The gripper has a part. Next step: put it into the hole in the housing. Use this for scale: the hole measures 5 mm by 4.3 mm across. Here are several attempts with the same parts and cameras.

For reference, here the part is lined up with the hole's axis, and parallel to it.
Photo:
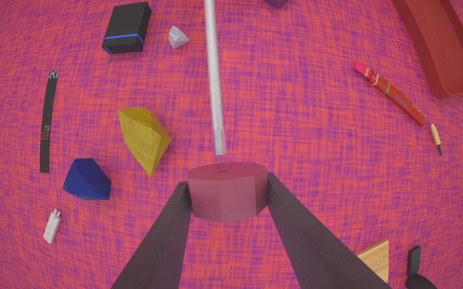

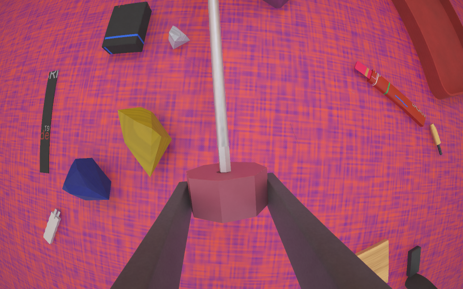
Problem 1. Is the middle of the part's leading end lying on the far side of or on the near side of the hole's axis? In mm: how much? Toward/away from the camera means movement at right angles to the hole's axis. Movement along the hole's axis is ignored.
2.0 mm to the near side

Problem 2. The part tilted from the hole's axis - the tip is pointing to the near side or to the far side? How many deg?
3° to the near side

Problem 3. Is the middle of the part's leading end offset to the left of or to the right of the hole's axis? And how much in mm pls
1.4 mm right

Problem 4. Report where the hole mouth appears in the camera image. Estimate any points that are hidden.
x=221, y=171

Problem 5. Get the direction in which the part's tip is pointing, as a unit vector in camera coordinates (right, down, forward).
[0.08, 1.00, 0.04]

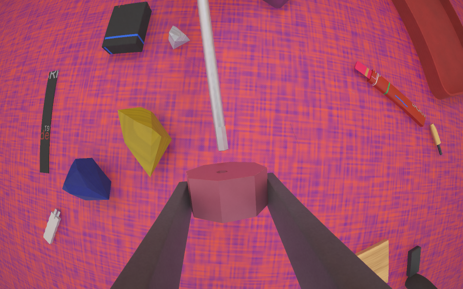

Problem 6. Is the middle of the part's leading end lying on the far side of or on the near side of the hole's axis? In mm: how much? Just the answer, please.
5.1 mm to the far side

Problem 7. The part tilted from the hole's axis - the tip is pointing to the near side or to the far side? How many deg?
7° to the far side

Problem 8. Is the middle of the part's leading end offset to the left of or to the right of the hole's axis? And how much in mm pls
1.2 mm right

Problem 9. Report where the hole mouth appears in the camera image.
x=221, y=171

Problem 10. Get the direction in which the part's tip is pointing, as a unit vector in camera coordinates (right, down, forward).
[0.13, 0.97, 0.22]

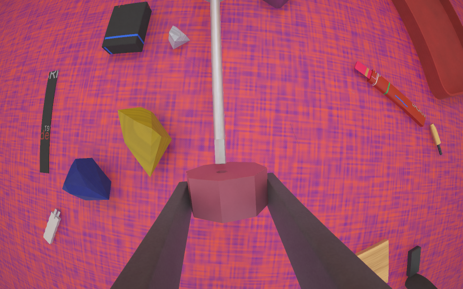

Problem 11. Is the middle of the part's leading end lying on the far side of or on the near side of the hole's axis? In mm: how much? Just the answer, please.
2.4 mm to the far side

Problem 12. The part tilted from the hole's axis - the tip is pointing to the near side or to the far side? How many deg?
8° to the near side

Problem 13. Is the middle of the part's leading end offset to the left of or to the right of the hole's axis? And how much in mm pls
0.1 mm left

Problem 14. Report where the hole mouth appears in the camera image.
x=221, y=171

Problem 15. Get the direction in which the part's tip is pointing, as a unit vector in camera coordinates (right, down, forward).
[0.05, 1.00, -0.04]
